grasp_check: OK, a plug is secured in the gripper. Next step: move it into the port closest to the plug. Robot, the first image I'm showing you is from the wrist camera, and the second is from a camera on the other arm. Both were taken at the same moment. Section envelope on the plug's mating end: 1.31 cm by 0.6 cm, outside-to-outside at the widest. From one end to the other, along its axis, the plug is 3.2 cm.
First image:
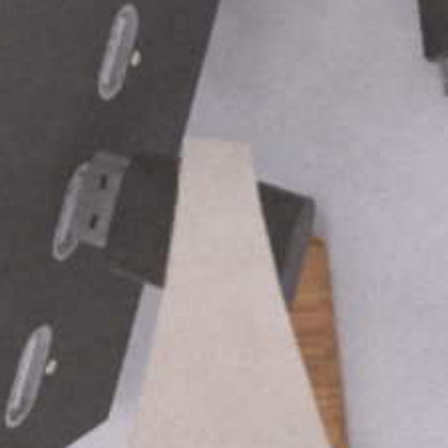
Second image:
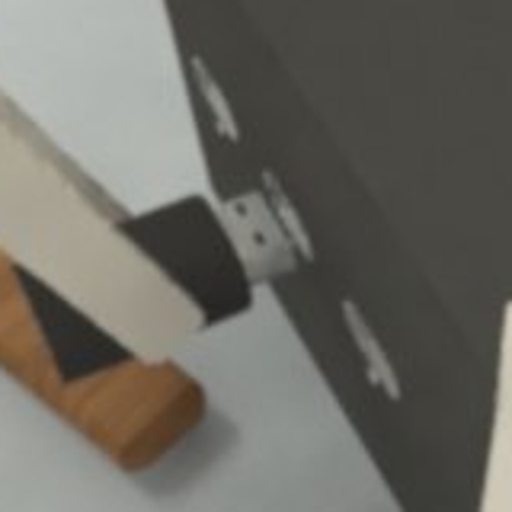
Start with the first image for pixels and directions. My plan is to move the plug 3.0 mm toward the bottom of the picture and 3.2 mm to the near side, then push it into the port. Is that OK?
Not yet. That move goes the wrong way. Roll the plug 2° clockwise, as seen from its tail end. Move the plug 3.0 mm toward the bottom of the picture and 3.2 mm to the far side. Then guide it straight in.
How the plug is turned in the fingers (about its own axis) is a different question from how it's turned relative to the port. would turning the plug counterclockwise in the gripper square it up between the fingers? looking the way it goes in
yes
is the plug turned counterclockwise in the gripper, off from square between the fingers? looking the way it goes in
no
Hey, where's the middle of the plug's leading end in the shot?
(89, 194)
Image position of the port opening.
(74, 210)
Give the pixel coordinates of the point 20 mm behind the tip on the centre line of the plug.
(213, 235)
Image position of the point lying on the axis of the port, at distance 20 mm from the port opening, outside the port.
(195, 251)
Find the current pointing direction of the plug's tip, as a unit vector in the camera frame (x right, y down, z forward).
[-0.90, -0.21, 0.38]
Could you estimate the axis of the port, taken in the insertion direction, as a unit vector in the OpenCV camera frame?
[-0.91, -0.21, 0.35]
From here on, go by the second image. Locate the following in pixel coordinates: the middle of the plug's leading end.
(276, 229)
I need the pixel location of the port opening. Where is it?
(288, 215)
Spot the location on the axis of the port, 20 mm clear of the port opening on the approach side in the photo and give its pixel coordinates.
(146, 275)
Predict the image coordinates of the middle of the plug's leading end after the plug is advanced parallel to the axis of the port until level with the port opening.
(296, 220)
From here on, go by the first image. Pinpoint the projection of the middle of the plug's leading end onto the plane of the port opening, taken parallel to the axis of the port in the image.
(72, 188)
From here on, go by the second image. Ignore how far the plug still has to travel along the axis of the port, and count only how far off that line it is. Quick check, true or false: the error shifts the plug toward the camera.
True
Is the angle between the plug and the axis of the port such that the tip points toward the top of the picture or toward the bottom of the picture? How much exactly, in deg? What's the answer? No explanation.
1° down
